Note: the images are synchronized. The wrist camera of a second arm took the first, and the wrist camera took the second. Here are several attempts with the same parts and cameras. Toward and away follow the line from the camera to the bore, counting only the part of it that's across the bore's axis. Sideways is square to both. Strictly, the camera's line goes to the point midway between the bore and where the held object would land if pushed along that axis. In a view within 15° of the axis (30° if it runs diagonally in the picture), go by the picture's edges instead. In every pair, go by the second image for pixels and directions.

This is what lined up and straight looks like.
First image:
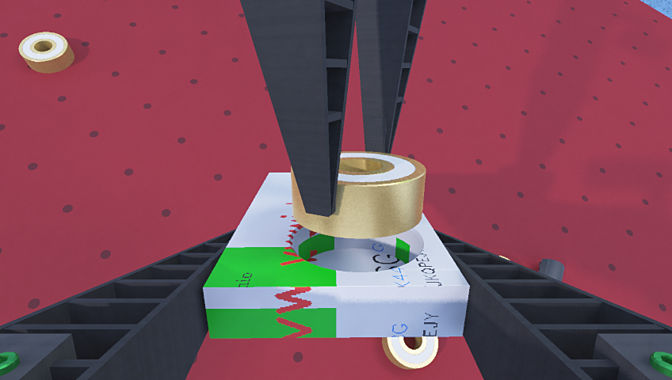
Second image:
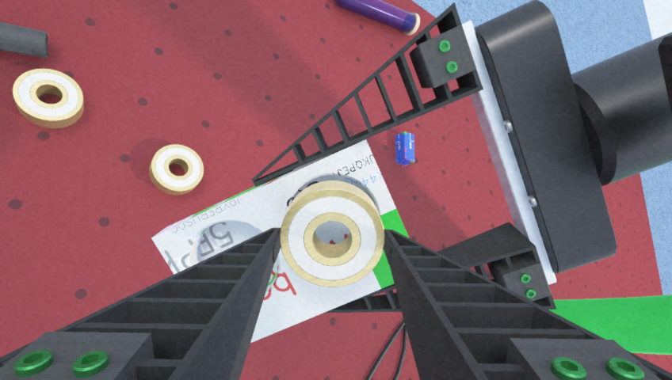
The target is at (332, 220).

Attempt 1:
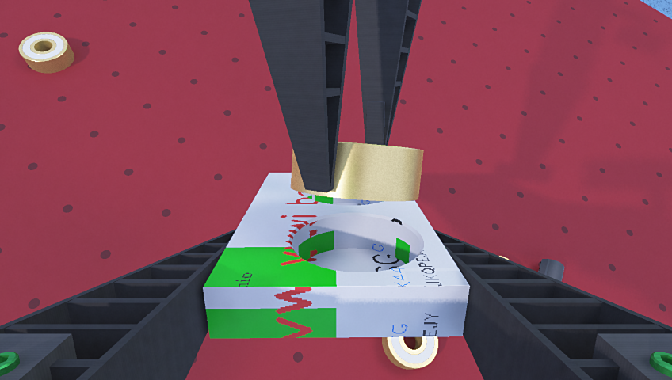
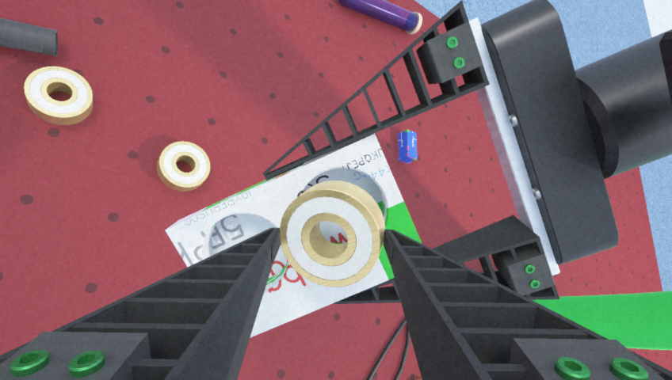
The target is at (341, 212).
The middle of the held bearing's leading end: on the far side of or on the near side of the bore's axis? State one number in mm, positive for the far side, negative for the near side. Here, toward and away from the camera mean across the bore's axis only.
+1.8

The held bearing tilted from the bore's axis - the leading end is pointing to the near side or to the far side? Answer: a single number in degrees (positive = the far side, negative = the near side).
-1

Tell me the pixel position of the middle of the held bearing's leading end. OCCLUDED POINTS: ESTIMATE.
(337, 227)

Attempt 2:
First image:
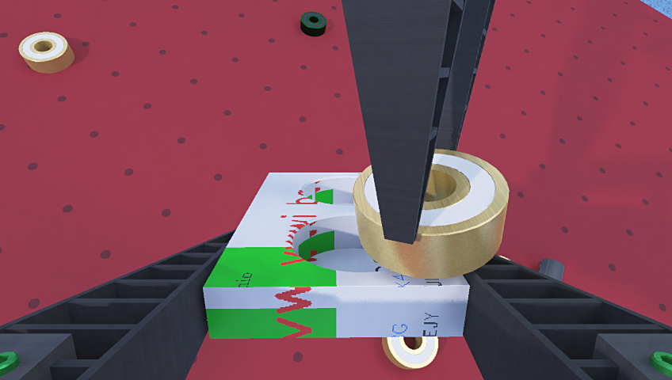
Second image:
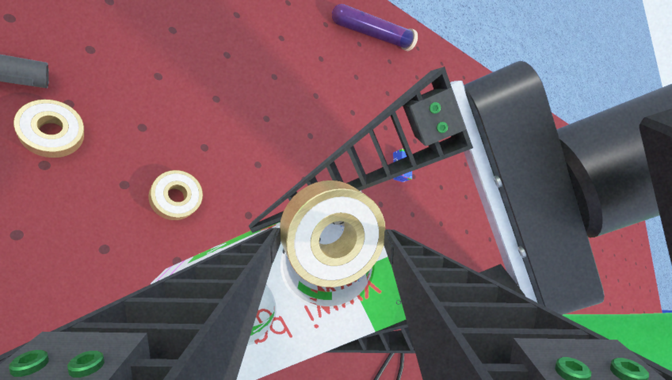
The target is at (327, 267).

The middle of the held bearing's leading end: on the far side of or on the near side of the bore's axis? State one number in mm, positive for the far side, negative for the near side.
-22.3

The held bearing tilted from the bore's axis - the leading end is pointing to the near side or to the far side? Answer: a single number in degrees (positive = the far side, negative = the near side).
0

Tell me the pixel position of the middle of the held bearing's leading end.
(327, 227)

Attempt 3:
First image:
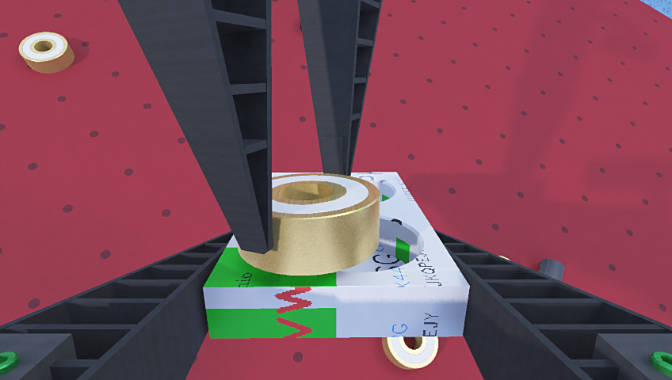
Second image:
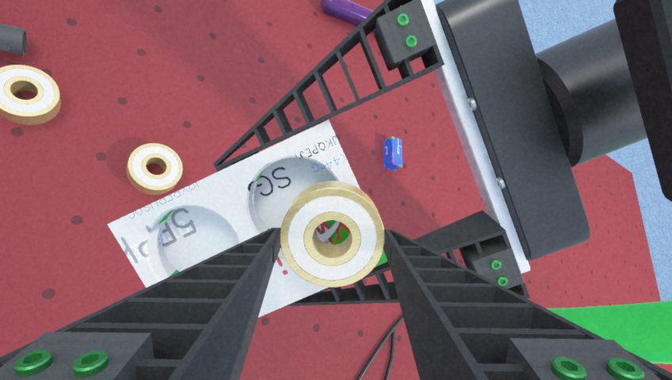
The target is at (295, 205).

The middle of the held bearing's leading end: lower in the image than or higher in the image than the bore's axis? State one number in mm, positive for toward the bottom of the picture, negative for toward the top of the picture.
+8.7

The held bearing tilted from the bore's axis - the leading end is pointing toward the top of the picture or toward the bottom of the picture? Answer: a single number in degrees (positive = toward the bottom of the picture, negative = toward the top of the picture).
-1

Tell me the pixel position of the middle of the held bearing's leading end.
(332, 227)

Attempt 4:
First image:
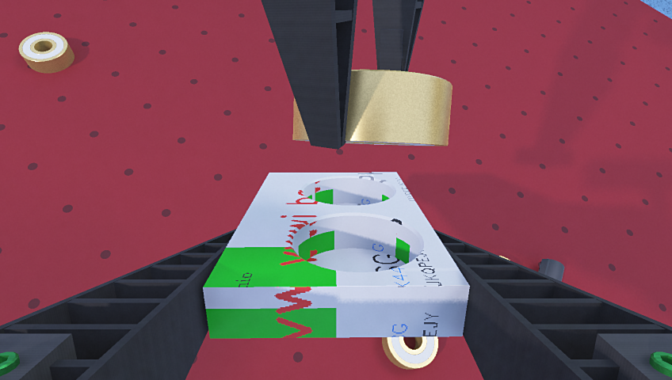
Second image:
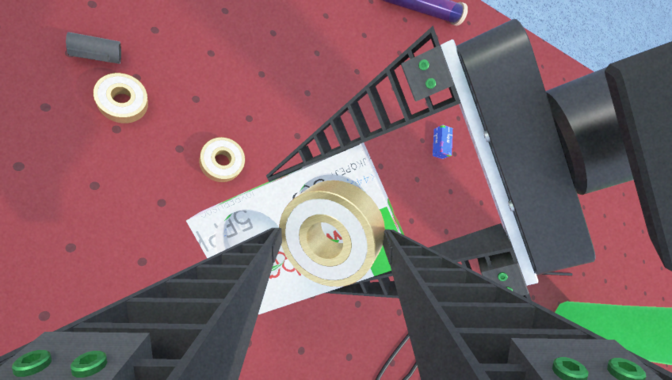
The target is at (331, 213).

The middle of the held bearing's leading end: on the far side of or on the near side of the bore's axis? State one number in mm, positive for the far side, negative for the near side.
-9.4

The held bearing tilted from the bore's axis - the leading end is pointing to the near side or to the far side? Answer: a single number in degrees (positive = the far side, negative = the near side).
-8

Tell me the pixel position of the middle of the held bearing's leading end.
(337, 226)

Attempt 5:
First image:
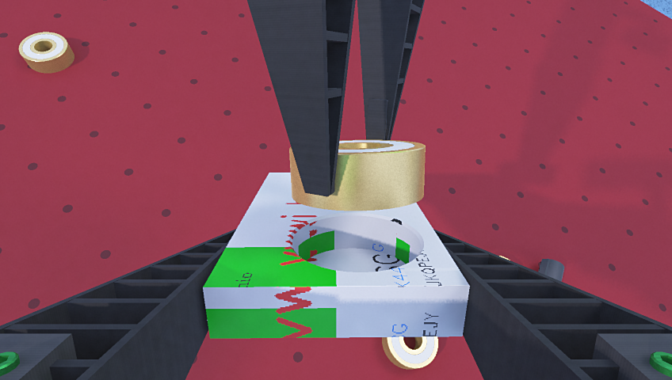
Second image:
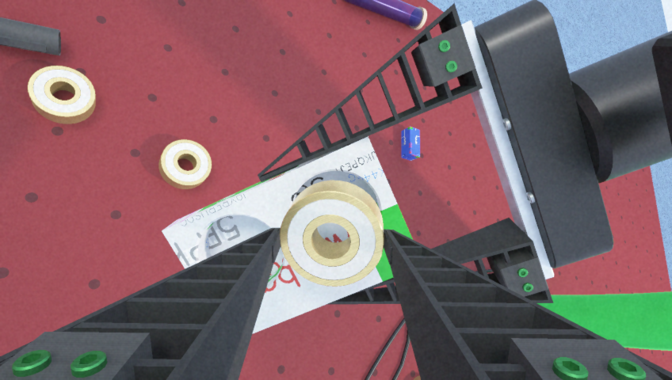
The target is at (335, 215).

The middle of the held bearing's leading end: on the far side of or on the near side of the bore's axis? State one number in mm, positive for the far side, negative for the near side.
0.0

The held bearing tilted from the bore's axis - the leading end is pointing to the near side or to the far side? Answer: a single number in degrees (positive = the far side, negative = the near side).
-4

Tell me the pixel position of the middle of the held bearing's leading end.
(334, 226)
